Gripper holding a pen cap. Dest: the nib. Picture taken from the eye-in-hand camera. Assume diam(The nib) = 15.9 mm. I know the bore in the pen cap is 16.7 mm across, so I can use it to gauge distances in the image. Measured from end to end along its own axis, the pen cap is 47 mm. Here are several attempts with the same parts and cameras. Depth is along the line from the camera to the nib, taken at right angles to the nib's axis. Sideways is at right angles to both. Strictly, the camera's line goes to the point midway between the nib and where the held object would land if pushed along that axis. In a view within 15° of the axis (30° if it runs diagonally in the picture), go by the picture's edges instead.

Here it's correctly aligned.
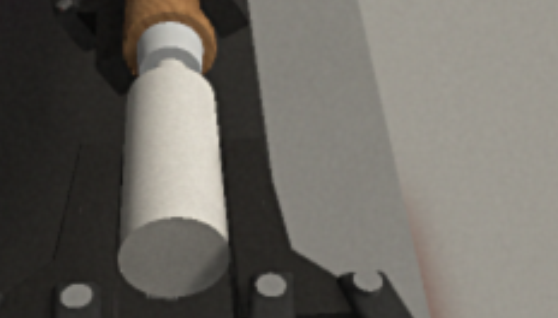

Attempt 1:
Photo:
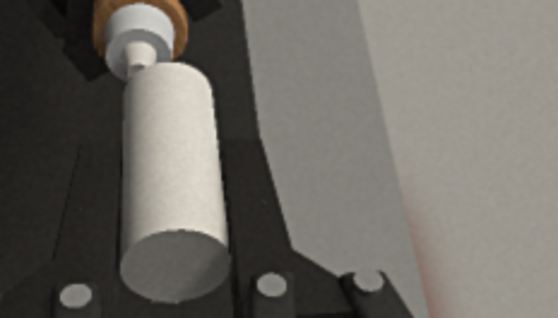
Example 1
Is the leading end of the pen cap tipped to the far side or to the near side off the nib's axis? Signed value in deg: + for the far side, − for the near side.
-4
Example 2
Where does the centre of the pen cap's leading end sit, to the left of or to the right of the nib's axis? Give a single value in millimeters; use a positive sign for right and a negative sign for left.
6
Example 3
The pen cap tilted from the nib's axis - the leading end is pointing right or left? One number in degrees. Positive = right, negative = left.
-1
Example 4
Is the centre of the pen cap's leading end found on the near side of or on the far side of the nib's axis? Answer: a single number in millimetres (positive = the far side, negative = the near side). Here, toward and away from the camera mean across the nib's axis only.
5
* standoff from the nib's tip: 2 mm

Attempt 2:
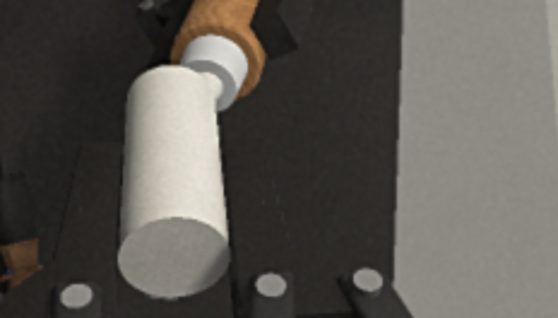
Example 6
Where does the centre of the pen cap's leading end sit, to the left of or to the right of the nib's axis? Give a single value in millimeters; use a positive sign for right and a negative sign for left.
-6
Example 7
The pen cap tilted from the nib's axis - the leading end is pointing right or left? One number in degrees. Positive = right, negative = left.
-15
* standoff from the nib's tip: 3 mm

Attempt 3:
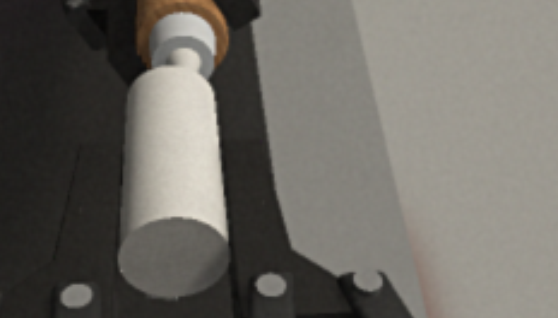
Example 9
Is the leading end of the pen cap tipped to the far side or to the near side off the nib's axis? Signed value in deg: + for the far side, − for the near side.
-2
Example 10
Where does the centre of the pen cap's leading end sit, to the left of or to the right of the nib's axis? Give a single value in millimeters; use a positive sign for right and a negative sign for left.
-3
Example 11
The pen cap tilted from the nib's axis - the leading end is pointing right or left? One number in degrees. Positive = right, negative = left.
0
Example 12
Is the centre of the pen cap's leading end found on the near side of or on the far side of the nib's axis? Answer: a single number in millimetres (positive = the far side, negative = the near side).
3
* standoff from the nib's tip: 5 mm

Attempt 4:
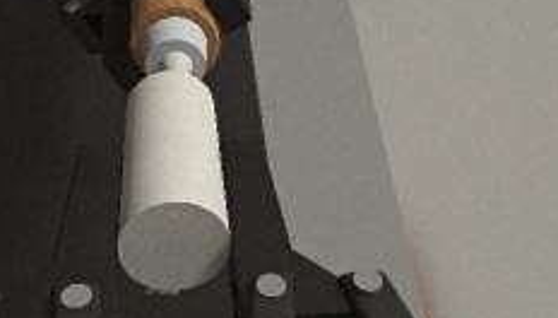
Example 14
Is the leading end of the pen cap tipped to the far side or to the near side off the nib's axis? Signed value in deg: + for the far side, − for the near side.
3
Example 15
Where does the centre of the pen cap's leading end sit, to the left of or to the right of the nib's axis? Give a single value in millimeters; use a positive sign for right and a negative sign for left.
-1
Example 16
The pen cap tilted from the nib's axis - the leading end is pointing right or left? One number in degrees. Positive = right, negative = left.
0
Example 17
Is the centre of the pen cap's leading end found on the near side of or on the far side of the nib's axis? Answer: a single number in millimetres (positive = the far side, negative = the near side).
1
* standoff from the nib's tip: 10 mm

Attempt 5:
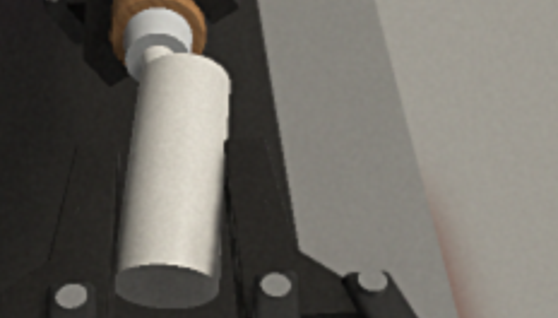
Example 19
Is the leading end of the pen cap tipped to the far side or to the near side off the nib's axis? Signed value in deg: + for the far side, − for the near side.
-18
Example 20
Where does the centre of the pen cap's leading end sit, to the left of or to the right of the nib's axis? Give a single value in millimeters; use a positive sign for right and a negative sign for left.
6
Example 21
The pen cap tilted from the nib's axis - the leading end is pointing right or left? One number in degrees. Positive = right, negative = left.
6
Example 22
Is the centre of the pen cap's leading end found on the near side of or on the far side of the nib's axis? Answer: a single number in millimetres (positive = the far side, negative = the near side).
-1
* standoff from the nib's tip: 3 mm

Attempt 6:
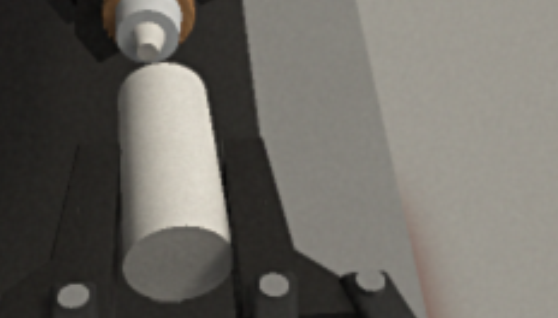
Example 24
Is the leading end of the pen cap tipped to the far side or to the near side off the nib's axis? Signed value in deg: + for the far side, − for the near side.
-3
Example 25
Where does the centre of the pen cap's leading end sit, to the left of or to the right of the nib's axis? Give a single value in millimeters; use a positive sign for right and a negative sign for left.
3
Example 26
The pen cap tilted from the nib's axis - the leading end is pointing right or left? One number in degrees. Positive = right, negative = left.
-3
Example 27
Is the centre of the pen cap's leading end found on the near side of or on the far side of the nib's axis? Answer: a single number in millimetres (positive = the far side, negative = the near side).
5
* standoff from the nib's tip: 11 mm
